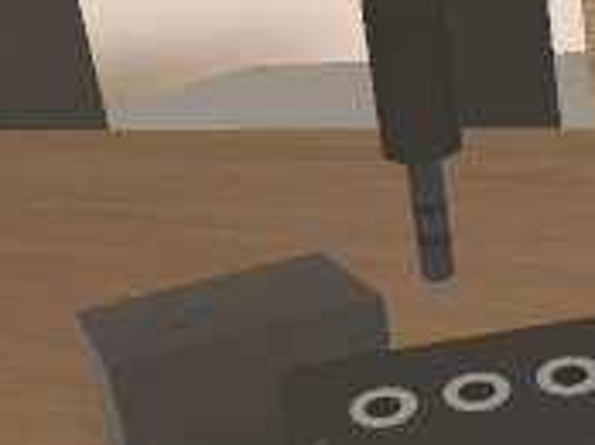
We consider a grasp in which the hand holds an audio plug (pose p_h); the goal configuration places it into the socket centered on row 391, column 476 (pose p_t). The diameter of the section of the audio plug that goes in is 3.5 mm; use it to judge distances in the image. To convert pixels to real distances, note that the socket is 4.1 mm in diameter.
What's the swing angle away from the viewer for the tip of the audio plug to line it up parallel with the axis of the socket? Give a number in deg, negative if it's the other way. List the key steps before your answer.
If it were straight, the audio plug would be seen about 61° from end-on
It's seen about 64° from end-on
Its tail end leans 64 - 61 = 3° away from the viewer, so its tip points toward the viewer
So: 3

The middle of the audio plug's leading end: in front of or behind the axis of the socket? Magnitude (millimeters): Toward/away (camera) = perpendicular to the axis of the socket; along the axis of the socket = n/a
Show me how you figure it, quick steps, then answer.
Tip at [438, 276], socket at [476, 391]
Gap along the axis ≈ 12.0 mm
Pushed straight in, it lands at [450, 373]
Its miss has a component of 21.0 px away from the viewer
Scale that way ≈ 5.14 px/mm
Offset = 21.0 / 5.14 = 4.1 mm
So: 4.1 mm behind

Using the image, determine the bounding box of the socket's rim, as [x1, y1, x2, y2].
[457, 380, 495, 402]

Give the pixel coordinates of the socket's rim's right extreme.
[495, 389]

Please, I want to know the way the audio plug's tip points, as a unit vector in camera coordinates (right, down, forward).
[0.12, 0.83, 0.55]

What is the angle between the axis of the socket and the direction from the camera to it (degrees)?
56

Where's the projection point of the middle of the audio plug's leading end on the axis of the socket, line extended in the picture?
[465, 293]

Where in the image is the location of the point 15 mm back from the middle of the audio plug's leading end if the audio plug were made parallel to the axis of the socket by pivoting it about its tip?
[421, 141]
